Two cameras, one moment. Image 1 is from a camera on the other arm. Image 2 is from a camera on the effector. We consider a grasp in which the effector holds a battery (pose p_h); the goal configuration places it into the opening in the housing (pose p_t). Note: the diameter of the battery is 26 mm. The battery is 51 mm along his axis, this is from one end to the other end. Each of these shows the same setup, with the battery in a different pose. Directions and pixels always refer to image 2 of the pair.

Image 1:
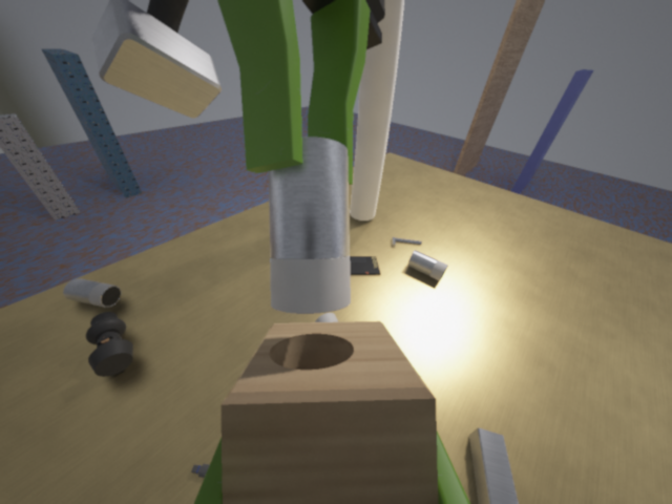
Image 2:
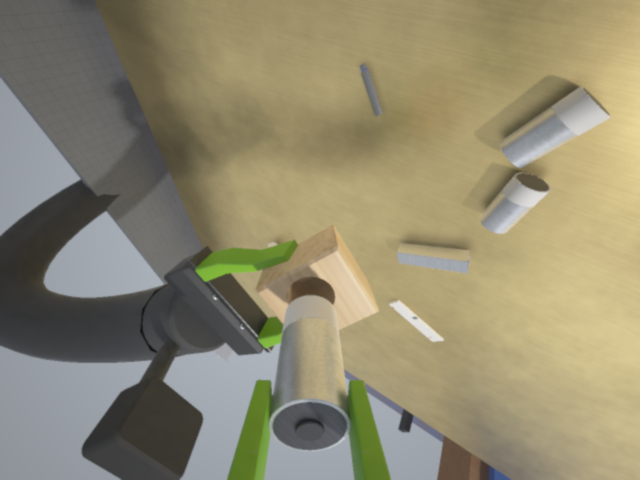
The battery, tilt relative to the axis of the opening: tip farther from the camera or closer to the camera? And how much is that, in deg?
0.0°

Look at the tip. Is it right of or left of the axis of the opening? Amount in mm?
0.0 mm

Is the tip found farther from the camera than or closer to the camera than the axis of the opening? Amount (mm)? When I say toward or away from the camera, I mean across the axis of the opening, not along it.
0.0 mm
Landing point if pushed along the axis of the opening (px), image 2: (310, 297)
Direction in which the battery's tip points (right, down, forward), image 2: [-0.01, -0.36, 0.93]

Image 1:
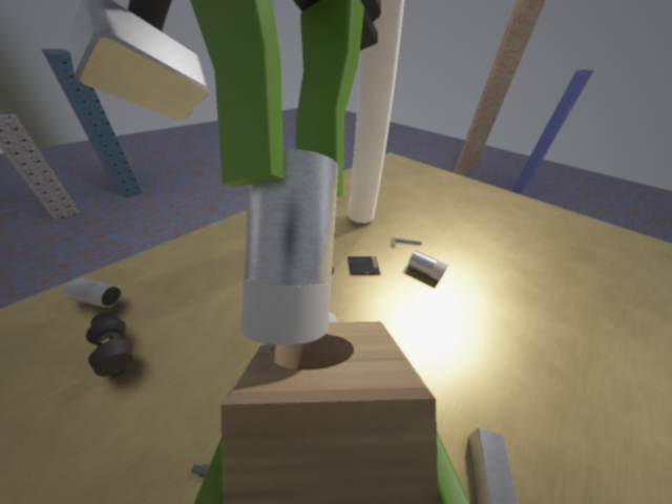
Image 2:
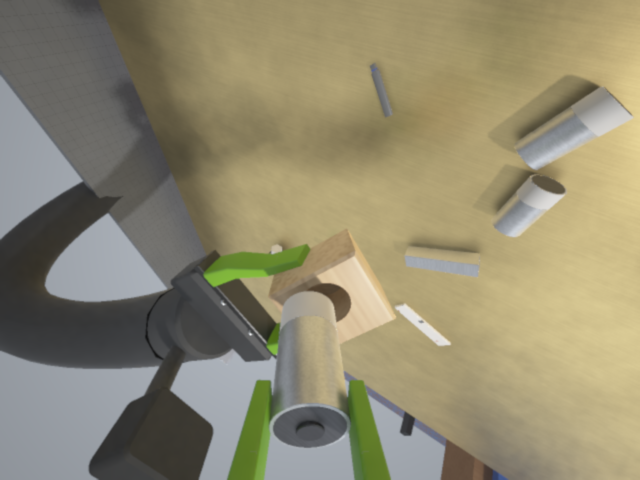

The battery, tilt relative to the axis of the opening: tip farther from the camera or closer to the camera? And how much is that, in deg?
Closer, 4.7°

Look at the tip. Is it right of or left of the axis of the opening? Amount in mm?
Left, 9.3 mm

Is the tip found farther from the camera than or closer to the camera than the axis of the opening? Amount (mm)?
Closer, 3.6 mm
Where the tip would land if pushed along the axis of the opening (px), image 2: (308, 299)
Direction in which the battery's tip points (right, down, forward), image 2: [-0.03, -0.43, 0.90]

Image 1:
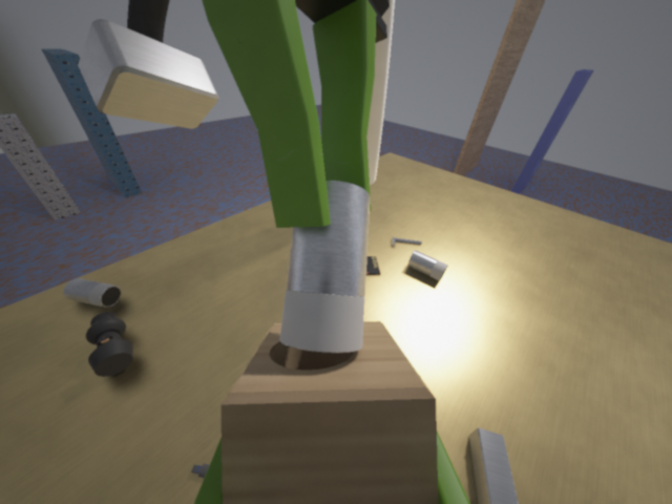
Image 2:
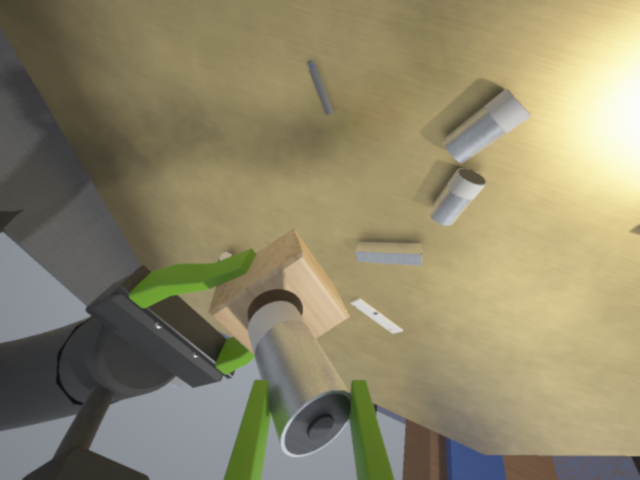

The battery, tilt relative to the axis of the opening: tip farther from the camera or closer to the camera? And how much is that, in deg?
Farther, 0.8°

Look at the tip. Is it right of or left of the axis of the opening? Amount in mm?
Left, 1.2 mm

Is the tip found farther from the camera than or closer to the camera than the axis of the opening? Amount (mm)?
Farther, 4.3 mm
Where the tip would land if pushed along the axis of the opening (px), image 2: (274, 319)
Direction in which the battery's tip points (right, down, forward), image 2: [-0.43, -0.30, 0.85]

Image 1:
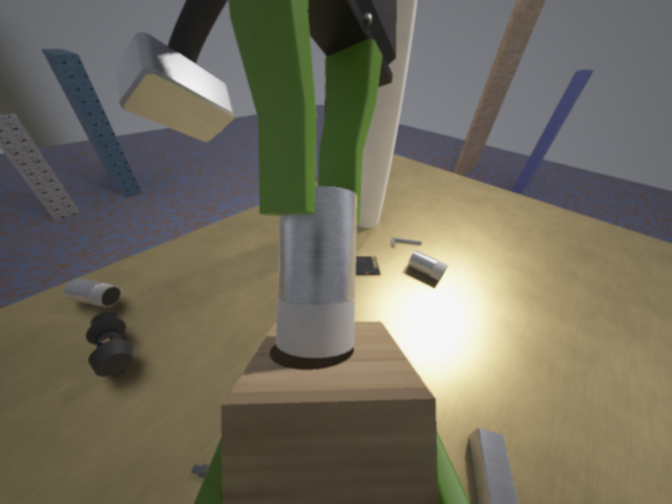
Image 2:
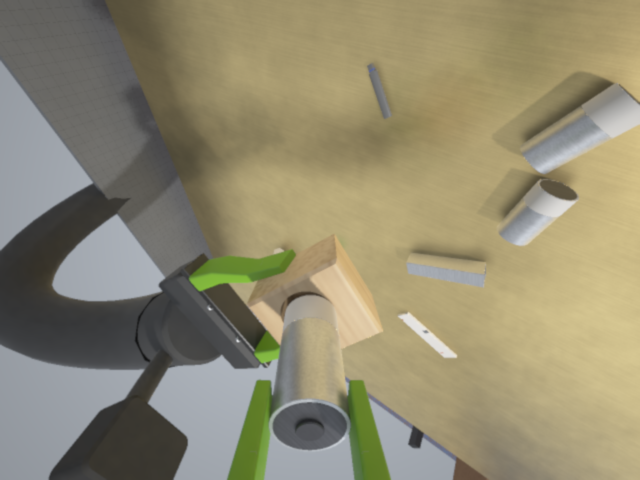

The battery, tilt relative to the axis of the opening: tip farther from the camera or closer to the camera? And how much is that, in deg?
Closer, 1.0°

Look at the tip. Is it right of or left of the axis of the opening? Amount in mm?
Right, 2.0 mm

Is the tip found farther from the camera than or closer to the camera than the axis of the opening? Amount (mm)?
Closer, 0.2 mm
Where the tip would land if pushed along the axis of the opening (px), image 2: (310, 314)
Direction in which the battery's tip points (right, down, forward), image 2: [-0.01, -0.36, 0.93]

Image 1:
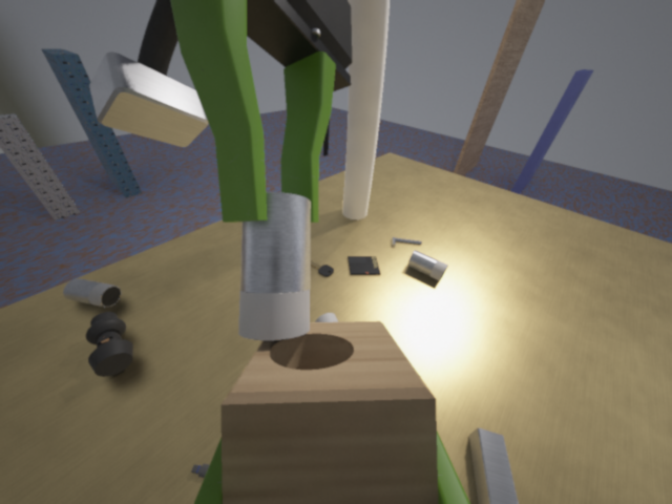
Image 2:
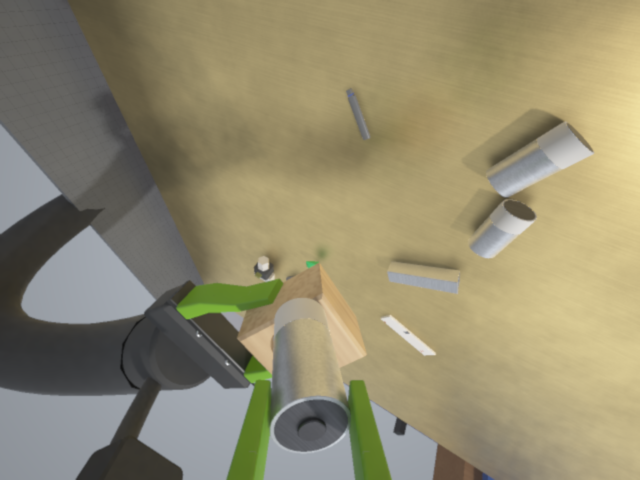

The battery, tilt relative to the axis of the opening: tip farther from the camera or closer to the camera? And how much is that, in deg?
Farther, 2.0°

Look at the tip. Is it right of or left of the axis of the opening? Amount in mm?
Right, 1.9 mm

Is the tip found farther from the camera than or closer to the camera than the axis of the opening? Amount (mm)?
Closer, 18.9 mm
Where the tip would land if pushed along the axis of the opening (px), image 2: (300, 316)
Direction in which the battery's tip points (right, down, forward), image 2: [-0.12, -0.32, 0.94]

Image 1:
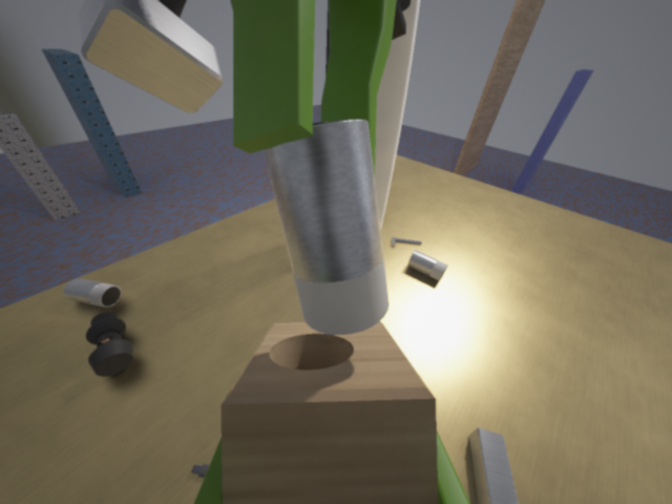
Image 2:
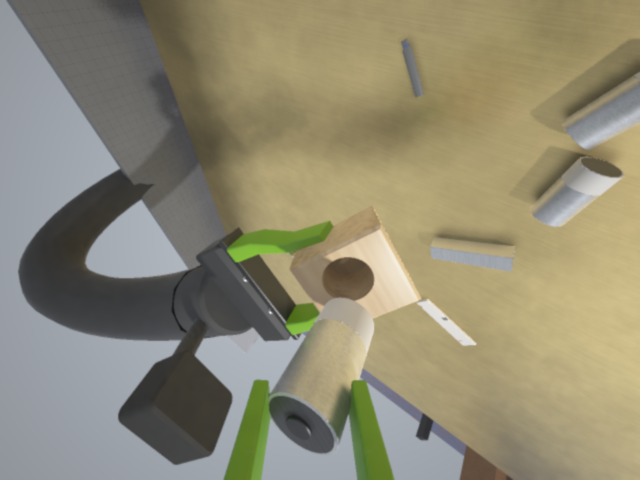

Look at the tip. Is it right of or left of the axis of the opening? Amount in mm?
Left, 1.6 mm

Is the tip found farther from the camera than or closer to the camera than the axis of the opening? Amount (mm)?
Farther, 12.7 mm
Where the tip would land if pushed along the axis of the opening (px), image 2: (346, 300)
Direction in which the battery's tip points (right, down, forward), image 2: [0.42, -0.35, 0.84]
